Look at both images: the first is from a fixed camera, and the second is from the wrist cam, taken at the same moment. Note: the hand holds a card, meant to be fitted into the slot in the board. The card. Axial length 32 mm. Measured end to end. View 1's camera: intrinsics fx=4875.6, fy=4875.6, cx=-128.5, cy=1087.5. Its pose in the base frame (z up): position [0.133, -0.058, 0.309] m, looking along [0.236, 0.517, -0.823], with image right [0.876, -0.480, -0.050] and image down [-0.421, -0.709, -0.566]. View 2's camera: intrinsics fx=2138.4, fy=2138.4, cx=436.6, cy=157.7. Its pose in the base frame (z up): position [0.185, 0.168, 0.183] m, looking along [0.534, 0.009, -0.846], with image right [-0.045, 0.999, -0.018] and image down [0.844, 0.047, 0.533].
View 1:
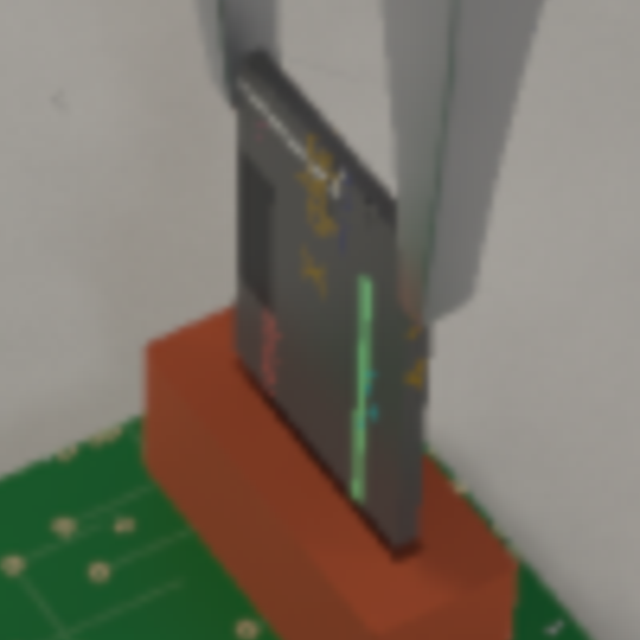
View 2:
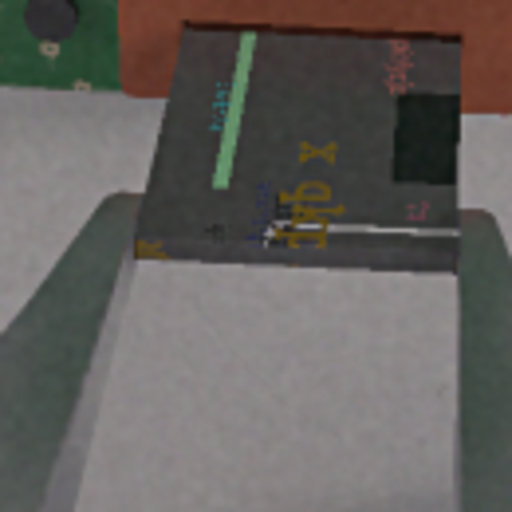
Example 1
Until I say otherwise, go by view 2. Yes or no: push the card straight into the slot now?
Yes. It's lined up and straight, so guide it straight in.
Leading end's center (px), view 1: [325, 443]
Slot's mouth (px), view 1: [327, 454]
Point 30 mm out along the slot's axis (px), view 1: [338, 179]
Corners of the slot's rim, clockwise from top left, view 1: [230, 361], [260, 348], [427, 549], [396, 563]
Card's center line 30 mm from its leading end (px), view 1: [336, 167]
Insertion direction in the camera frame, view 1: [0.05, 0.57, 0.82]
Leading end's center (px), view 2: [322, 46]
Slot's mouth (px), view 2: [321, 41]
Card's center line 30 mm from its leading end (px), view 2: [297, 241]
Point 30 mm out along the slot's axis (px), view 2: [295, 234]
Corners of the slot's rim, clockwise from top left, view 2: [179, 20], [463, 33], [461, 61], [180, 48]
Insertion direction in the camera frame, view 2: [0.02, -0.53, 0.85]
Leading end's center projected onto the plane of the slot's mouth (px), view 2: [323, 39]
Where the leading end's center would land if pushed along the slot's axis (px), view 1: [324, 453]

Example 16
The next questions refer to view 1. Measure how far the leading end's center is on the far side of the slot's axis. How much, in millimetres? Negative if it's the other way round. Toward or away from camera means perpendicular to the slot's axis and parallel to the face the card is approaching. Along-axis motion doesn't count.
0.1
